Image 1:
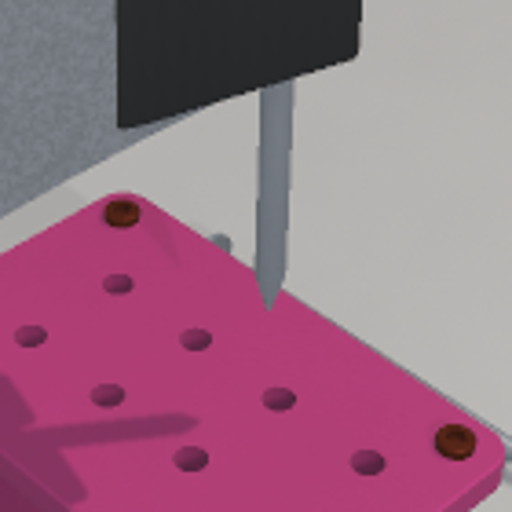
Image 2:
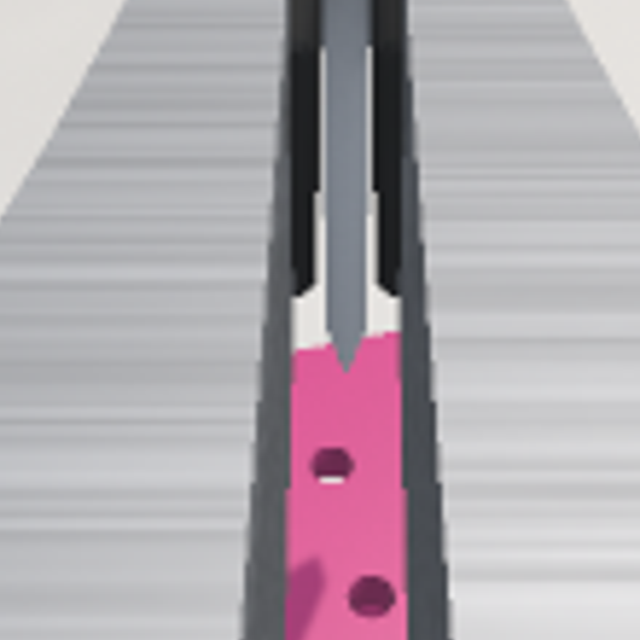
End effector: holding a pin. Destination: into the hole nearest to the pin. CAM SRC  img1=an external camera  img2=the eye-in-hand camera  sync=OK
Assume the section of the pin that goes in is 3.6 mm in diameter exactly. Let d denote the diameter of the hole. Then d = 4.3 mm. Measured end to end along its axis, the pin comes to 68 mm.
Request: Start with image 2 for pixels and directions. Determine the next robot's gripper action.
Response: Move the pin 1.4 mm to the left and 2.8 mm further from the camera. Then slide it straight in.
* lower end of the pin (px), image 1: (268, 309)
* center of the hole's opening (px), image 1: (278, 398)
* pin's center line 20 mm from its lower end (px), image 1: (274, 171)
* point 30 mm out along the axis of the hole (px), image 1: (287, 203)
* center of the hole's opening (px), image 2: (331, 464)
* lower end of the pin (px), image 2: (346, 368)
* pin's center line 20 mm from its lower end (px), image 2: (346, 201)
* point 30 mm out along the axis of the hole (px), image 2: (329, 235)
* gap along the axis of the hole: 16.6 mm
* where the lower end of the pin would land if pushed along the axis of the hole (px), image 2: (346, 489)
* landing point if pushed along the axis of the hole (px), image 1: (264, 413)
